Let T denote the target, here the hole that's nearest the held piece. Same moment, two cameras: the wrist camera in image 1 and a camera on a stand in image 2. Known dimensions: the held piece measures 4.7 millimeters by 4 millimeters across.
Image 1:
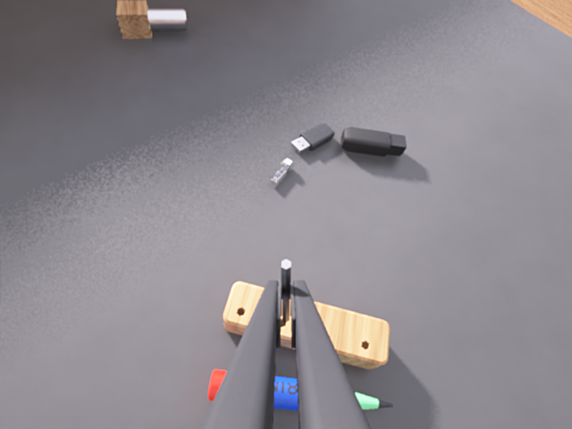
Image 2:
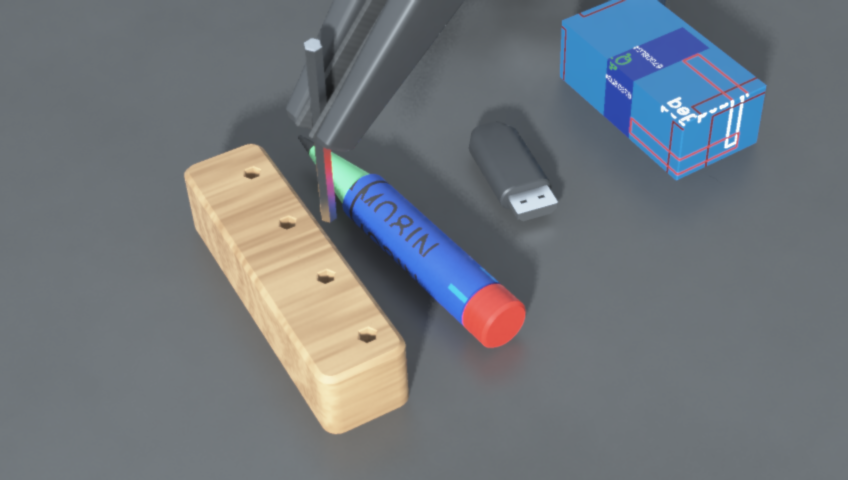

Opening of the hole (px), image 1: (282, 322)
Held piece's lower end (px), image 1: (285, 318)
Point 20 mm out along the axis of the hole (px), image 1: (286, 314)
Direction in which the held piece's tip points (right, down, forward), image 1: [0.00, 0.56, 0.83]
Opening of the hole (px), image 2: (325, 276)
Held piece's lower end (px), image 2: (328, 216)
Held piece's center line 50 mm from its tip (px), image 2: (317, 93)
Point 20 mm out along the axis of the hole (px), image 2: (319, 227)
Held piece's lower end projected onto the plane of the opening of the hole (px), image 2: (335, 272)
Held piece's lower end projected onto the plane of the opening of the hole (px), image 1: (281, 327)
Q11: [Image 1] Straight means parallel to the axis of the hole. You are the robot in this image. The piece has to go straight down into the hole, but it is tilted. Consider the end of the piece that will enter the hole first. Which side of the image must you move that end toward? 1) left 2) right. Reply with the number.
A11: 1
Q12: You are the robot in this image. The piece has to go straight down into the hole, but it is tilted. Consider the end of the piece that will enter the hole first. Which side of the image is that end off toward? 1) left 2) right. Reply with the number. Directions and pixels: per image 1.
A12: 2
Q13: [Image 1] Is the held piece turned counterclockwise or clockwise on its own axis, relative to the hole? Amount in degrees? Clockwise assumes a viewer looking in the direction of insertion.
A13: Counterclockwise, 13°
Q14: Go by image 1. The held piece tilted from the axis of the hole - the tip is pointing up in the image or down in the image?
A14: Down
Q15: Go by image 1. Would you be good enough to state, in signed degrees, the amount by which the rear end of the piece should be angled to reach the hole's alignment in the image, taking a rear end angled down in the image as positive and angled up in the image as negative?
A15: +4°
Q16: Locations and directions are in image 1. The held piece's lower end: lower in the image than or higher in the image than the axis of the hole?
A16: Lower
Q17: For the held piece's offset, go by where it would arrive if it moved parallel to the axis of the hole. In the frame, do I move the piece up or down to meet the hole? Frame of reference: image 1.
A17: up
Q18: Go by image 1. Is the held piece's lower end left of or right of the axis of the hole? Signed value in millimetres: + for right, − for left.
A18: -0.7
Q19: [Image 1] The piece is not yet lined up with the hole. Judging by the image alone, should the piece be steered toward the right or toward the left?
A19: Toward the right
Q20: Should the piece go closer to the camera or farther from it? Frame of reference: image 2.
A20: Closer
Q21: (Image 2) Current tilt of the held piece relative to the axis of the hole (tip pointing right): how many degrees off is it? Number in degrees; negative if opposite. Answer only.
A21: -1
